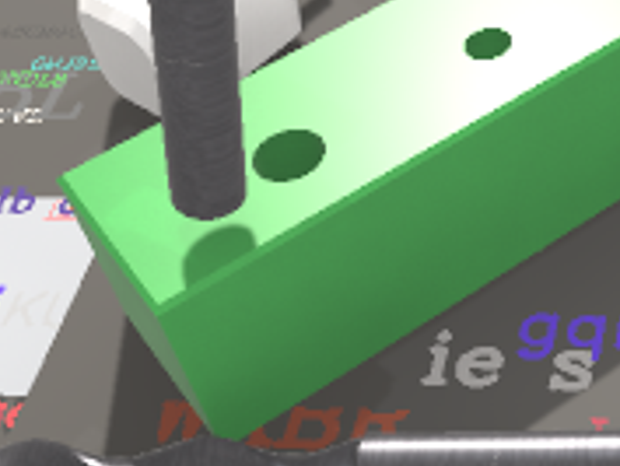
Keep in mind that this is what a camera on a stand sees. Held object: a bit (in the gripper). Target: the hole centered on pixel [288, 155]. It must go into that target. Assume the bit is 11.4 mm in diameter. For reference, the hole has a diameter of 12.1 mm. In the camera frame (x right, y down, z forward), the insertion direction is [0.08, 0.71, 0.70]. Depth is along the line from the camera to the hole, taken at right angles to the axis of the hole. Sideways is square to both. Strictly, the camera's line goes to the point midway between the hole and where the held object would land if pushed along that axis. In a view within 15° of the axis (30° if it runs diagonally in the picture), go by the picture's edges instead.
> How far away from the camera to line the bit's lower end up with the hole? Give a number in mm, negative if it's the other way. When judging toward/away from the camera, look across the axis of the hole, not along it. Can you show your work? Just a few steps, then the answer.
Lower end at (209, 197), hole at (288, 155)
Gap along the axis ≈ 5.6 mm
Pushed straight in, it lands at (219, 222)
Its miss has a component of 38.2 px nearer to the camera
Scale that way ≈ 4.27 px/mm
Offset = 38.2 / 4.27 = 8.9 mm
Answer: 8.9
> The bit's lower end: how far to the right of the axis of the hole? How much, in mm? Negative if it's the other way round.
-13.8
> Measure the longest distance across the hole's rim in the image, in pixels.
76 px
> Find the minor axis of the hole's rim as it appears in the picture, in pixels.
50 px
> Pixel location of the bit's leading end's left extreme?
(179, 204)
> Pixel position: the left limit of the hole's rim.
(252, 168)
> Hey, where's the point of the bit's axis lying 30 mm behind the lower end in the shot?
(196, 52)
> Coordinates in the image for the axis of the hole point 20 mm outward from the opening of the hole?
(255, 64)
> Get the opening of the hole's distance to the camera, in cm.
26.6 cm
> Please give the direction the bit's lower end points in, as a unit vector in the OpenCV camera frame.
[-0.14, 0.72, 0.68]
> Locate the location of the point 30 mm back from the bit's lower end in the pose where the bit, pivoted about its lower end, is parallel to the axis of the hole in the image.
(147, 53)
